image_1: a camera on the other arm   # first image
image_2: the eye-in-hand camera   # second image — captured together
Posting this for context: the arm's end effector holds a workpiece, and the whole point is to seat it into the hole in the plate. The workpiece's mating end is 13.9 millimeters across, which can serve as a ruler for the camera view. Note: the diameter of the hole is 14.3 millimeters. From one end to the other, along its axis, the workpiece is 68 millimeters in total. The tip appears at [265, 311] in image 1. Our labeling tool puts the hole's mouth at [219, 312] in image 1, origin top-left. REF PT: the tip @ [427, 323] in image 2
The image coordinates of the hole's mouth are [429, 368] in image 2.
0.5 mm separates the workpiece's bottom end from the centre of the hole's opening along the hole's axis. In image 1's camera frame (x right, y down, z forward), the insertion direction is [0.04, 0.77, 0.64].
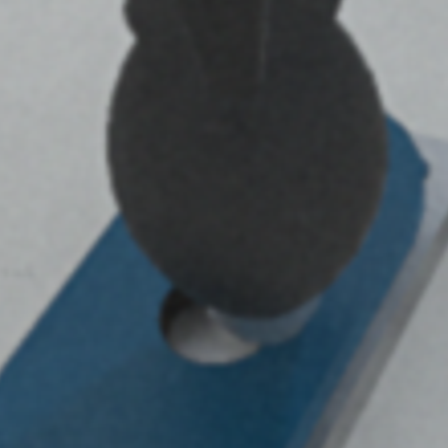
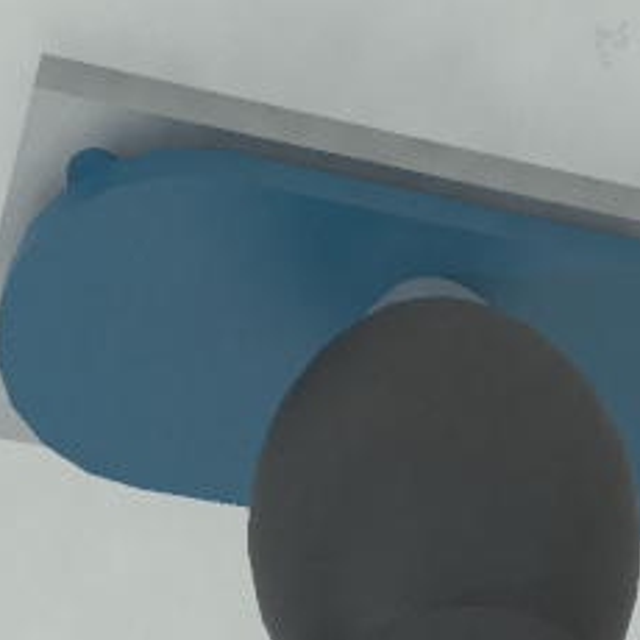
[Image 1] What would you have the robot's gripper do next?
Tilt the workpiece's back end 4° closer to the camera, pivoting on its tip. Move the workpiece 5.5 mm left and 1.4 mm farther from the camera. Then push it straight in.
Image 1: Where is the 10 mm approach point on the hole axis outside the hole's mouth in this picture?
[211, 257]
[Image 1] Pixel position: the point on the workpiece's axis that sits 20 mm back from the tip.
[252, 188]
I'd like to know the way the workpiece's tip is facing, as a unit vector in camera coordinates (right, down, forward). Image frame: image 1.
[0.03, 0.81, 0.58]
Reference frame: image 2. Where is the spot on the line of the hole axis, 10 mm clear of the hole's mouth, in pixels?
[441, 436]
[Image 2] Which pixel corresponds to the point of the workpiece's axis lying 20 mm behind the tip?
[439, 466]
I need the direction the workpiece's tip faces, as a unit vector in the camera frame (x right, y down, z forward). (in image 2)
[-0.04, -0.39, 0.92]
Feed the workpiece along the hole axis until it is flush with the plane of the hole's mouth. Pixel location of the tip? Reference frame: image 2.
[427, 320]
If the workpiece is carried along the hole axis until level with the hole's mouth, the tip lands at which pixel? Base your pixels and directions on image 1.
[265, 314]
